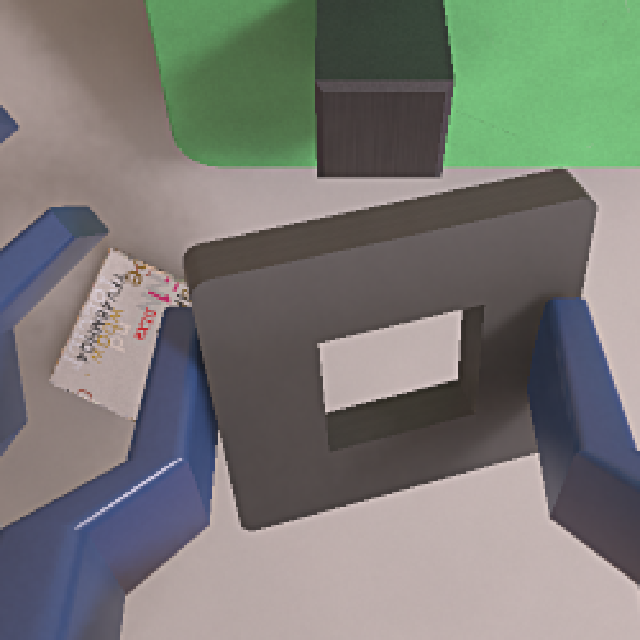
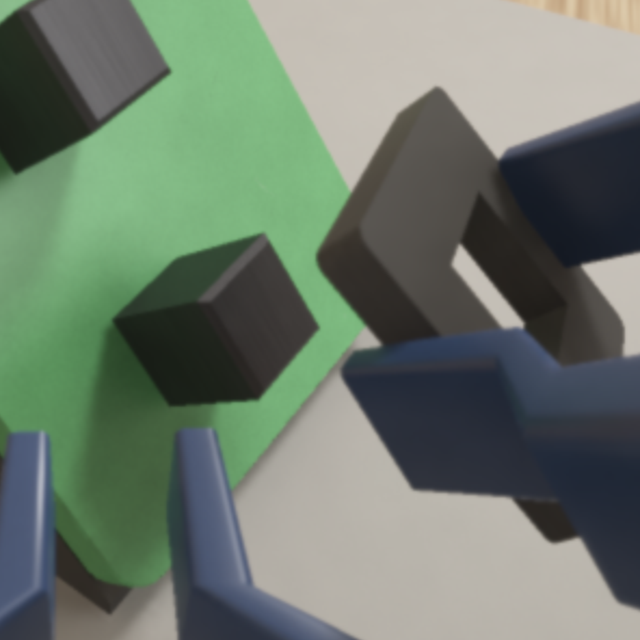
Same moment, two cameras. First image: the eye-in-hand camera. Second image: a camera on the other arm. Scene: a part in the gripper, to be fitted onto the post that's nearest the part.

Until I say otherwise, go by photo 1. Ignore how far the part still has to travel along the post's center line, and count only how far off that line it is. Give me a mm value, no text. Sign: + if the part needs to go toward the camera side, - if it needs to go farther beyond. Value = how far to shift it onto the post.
4.9
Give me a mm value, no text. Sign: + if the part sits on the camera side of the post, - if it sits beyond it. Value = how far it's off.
-4.9
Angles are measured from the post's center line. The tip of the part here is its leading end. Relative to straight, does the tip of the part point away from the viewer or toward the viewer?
away
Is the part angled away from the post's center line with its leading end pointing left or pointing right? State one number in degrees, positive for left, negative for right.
16
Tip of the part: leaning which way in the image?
Left
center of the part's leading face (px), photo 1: (387, 345)
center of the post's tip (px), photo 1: (382, 137)
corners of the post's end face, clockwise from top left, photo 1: (323, 92), (446, 92), (435, 177), (324, 177)
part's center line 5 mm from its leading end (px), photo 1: (398, 369)
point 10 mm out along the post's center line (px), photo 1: (384, 178)
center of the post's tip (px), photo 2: (267, 314)
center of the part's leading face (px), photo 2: (469, 307)
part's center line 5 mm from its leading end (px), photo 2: (499, 293)
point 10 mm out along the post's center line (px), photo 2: (307, 307)
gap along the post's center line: 39.9 mm
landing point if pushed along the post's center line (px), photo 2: (278, 336)
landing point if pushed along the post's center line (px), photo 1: (378, 157)
